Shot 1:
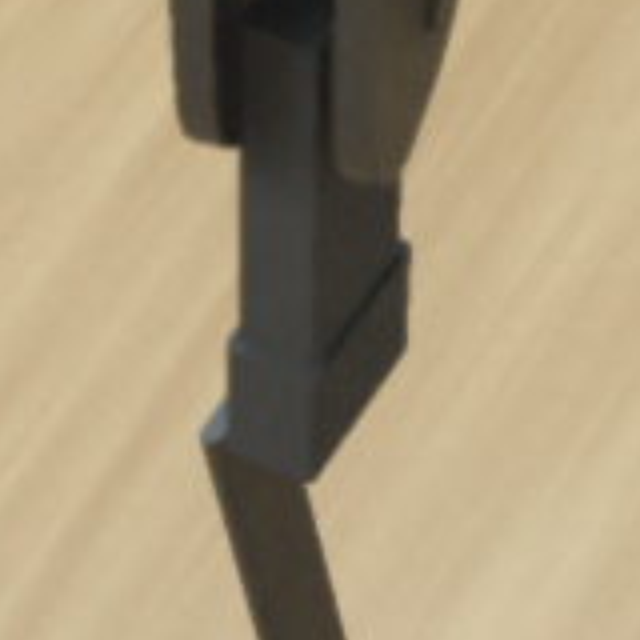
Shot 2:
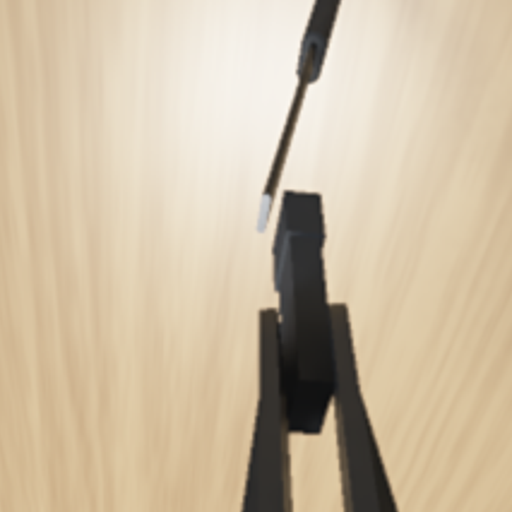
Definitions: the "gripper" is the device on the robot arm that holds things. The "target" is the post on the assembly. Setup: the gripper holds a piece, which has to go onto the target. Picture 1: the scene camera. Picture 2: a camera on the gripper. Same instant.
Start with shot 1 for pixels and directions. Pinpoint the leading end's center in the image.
[317, 399]

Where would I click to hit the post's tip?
[236, 397]

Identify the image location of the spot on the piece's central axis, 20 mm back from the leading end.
[322, 177]

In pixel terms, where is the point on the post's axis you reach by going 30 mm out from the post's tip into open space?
[133, 19]

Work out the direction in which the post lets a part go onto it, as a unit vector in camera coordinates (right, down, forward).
[0.04, 0.64, 0.77]

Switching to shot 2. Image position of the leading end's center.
[296, 221]

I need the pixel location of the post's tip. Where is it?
[263, 214]

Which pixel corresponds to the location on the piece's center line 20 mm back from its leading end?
[303, 314]

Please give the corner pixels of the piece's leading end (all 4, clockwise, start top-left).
[283, 188], [322, 192], [307, 252], [271, 249]

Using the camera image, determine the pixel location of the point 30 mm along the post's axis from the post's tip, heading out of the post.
[220, 352]

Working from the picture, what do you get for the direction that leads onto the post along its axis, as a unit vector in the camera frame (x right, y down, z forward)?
[0.17, -0.68, 0.72]

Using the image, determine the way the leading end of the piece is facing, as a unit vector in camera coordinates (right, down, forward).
[-0.04, -0.71, 0.70]

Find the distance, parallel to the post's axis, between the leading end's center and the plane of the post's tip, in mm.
1 mm

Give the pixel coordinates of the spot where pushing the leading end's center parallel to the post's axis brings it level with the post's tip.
[296, 217]

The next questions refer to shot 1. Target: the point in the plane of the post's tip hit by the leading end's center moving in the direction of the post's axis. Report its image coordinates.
[320, 409]

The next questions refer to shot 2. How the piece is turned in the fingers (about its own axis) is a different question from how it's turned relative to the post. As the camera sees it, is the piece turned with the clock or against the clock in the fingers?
with

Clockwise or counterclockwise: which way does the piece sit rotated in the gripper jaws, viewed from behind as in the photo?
Clockwise

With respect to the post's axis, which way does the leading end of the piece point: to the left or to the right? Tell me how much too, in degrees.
12.0 degrees left

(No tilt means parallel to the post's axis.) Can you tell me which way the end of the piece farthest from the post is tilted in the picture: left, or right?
Right

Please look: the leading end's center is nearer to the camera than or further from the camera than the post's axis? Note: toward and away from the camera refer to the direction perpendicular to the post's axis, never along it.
Nearer

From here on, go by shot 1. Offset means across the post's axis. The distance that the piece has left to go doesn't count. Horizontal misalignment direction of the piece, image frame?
right

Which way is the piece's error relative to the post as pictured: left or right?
Right

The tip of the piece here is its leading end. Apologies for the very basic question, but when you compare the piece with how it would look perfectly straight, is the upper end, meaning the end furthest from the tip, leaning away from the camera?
No

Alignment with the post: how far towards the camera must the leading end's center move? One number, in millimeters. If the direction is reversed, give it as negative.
-3

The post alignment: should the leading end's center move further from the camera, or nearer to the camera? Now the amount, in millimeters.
3 mm further
